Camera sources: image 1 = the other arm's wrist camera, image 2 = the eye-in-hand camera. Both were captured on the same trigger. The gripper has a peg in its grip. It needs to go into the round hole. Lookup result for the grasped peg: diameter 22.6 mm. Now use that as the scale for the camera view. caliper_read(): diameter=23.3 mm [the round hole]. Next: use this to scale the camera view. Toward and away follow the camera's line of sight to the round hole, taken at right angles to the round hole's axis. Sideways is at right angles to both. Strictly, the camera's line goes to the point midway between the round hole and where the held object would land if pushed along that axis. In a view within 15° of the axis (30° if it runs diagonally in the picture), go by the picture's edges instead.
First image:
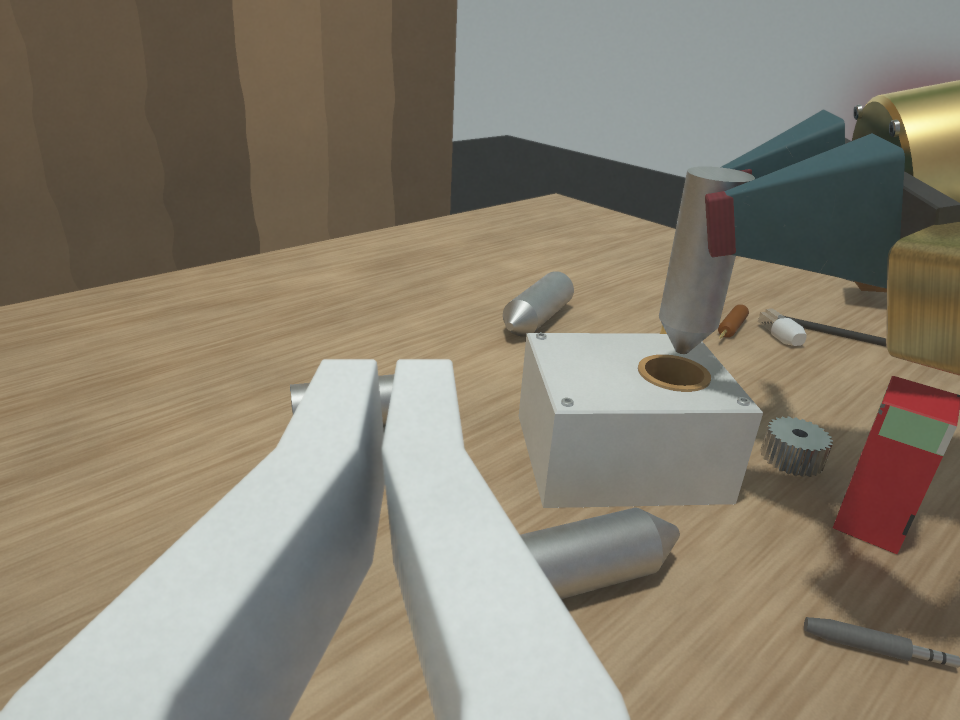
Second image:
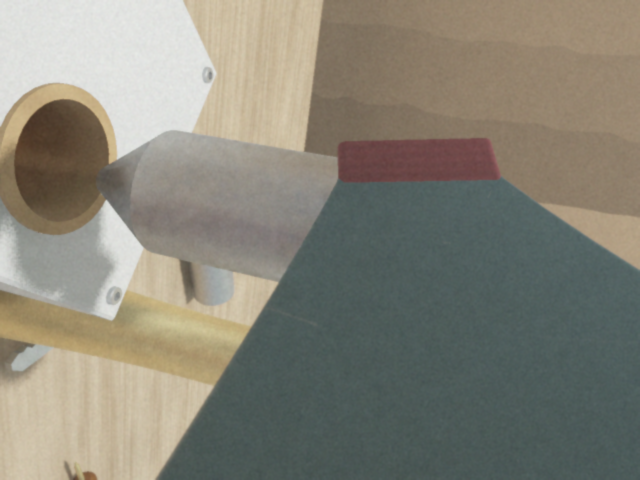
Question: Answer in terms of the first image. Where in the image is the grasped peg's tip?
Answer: (681, 351)

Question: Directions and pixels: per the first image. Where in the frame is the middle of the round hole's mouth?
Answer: (674, 371)

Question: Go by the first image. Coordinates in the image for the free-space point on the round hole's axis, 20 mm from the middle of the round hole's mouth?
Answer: (684, 325)

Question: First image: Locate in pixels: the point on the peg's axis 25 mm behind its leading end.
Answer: (694, 292)

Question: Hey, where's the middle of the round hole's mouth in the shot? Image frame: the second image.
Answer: (67, 162)

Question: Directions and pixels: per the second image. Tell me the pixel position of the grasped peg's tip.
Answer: (105, 179)

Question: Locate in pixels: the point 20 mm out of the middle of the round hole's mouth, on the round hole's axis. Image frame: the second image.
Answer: (161, 180)

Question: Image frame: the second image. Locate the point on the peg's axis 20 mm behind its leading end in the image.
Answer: (201, 199)

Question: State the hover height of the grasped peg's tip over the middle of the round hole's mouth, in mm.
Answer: 8

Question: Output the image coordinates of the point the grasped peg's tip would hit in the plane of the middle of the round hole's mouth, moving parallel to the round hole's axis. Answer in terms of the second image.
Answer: (66, 172)

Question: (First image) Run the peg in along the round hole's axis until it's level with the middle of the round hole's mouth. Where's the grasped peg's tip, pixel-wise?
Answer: (677, 369)

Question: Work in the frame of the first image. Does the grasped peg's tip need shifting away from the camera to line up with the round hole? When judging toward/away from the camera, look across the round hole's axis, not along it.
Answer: no

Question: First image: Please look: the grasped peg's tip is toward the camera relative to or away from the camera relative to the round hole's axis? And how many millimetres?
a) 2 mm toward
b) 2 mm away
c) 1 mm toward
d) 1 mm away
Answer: b

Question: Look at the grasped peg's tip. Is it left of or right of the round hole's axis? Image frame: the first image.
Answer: right

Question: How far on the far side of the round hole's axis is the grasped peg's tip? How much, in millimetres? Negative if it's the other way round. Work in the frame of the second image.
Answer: 0
